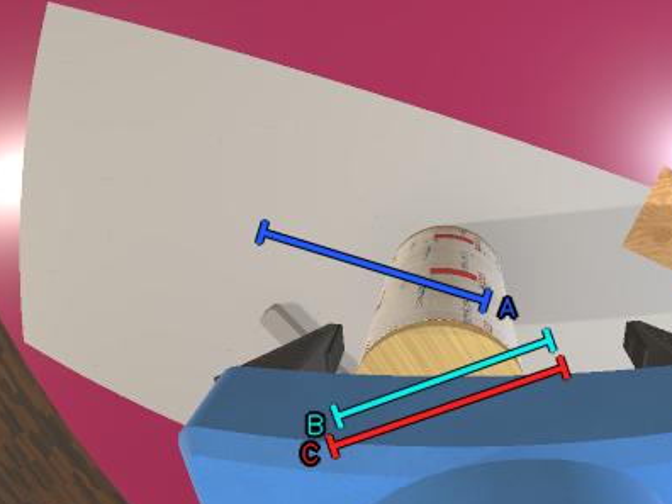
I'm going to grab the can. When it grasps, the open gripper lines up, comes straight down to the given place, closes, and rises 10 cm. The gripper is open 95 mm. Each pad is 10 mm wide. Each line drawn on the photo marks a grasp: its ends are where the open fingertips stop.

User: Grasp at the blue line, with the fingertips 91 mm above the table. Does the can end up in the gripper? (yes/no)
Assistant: no
